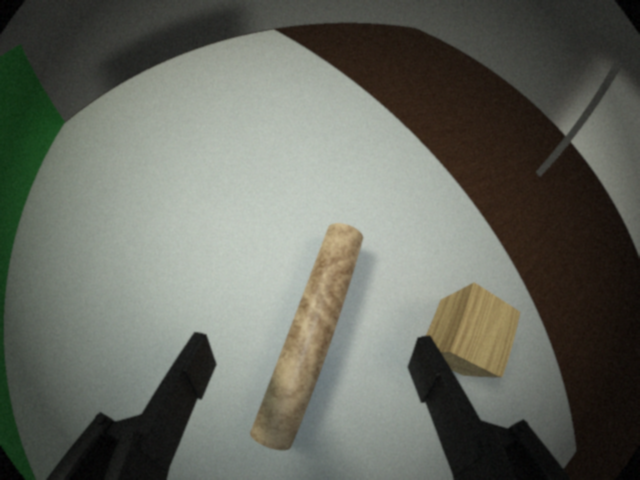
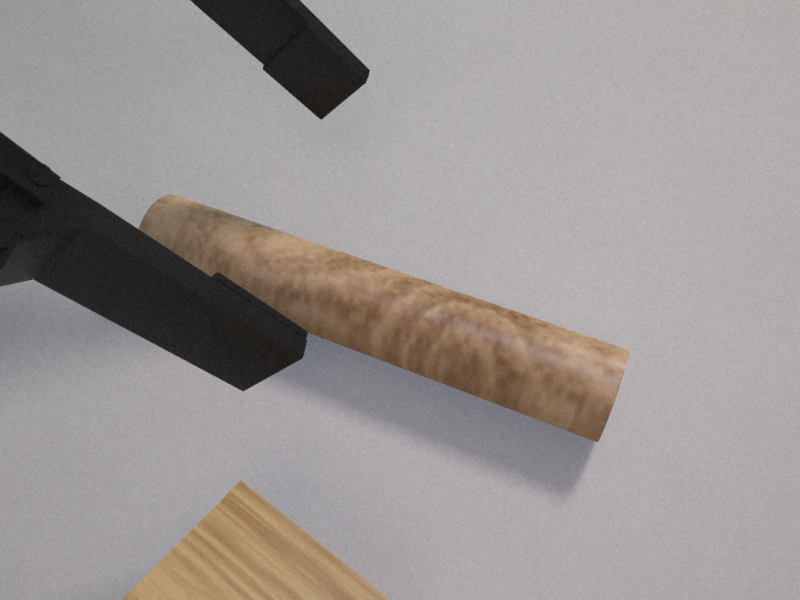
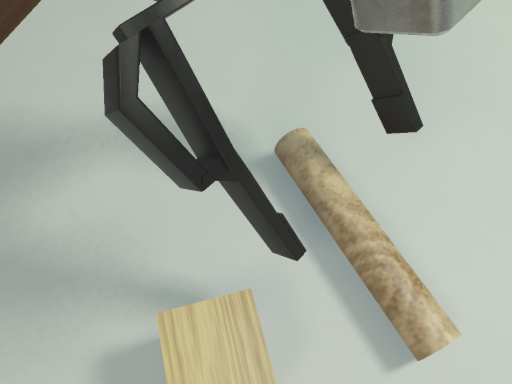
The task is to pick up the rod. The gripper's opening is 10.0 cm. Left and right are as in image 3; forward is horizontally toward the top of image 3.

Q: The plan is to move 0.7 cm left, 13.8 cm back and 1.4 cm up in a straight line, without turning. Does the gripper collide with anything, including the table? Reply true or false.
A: false
